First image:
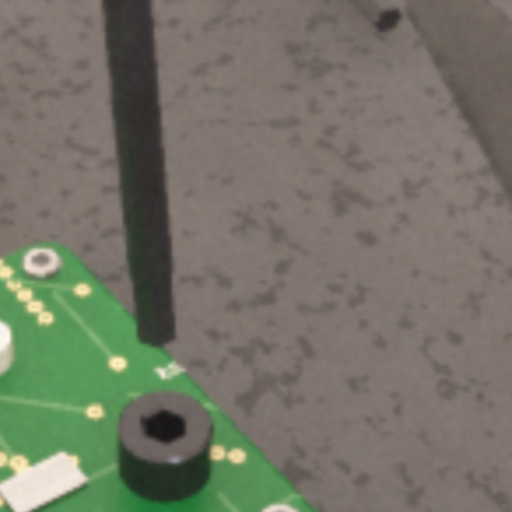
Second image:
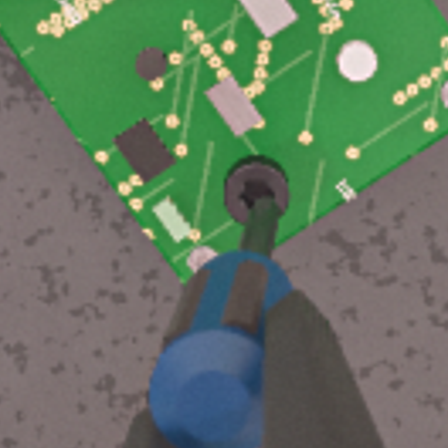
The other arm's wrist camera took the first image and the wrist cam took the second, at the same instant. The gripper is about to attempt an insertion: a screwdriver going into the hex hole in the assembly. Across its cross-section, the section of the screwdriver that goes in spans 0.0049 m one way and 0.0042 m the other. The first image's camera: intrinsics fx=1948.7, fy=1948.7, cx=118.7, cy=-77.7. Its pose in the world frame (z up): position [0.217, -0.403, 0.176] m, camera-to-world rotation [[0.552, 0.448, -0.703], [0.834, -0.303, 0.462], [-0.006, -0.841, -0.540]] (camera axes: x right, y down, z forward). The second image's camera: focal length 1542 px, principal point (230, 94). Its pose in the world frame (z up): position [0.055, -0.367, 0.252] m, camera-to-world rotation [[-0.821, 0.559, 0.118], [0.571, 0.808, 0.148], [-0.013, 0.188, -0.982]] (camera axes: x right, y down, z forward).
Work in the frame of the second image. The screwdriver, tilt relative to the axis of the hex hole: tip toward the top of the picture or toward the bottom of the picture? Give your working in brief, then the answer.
Tip at (265, 210)
50 mm back along its center line: (244, 291)
If it were straight, that would be at (269, 318)
The difference has a component of 25.5 px toward the top of the picture
At about 7.81 px/mm, that's 25.5 / 7.81 = 3.3 mm
Its back end leans asin(3.3 / 50) = 4° that way, so its tip points toward the bottom of the picture
So: down

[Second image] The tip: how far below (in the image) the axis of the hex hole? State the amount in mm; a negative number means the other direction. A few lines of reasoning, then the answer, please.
Tip at (265, 210), hex hole at (256, 196)
Gap along the axis ≈ 12.6 mm
Pushed straight in, it lands at (264, 190)
Its miss has a component of 6.3 px toward the top of the picture
Scale that way ≈ 5.96 px/mm
Offset = 6.3 / 5.96 = 1.1 mm
So: -1.1

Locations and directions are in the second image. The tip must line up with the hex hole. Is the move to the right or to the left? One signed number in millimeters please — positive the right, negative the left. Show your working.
Tip at (265, 210), hex hole at (256, 196)
Gap along the axis ≈ 12.6 mm
Pushed straight in, it lands at (264, 190)
Its miss has a component of 8.3 px to the right
Scale that way ≈ 6.19 px/mm
Offset = 8.3 / 6.19 = 1.3 mm
So: -1.3

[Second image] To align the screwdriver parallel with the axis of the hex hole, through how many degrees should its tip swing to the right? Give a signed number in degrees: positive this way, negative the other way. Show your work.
Tip at (265, 210)
50 mm back along its center line: (244, 291)
If it were straight, that would be at (269, 318)
The difference has a component of 25.4 px to the left
At about 8.23 px/mm, that's 25.4 / 8.23 = 3.1 mm
Its back end leans asin(3.1 / 50) = 4° that way, so its tip points to the right
So: -4

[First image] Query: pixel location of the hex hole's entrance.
(165, 423)

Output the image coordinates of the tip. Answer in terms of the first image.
(156, 333)

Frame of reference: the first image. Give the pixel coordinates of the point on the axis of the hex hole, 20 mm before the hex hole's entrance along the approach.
(166, 292)

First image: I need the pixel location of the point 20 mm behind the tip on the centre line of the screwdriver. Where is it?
(144, 202)

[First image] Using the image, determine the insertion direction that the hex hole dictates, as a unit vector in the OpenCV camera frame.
[0.01, 0.84, 0.54]

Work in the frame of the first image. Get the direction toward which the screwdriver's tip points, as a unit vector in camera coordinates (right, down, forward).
[0.07, 0.81, 0.59]

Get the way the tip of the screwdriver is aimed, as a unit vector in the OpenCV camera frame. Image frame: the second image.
[0.07, -0.12, 0.99]

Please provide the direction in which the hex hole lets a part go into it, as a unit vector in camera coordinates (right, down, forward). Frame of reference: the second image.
[0.01, -0.19, 0.98]

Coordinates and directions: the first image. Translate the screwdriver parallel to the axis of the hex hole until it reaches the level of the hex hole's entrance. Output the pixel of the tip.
(156, 414)

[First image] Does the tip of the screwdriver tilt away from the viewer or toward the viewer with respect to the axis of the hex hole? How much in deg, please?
4 degrees away

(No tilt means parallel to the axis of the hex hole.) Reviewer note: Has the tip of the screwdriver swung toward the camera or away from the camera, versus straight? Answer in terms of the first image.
The tip has swung 4° away from the camera.
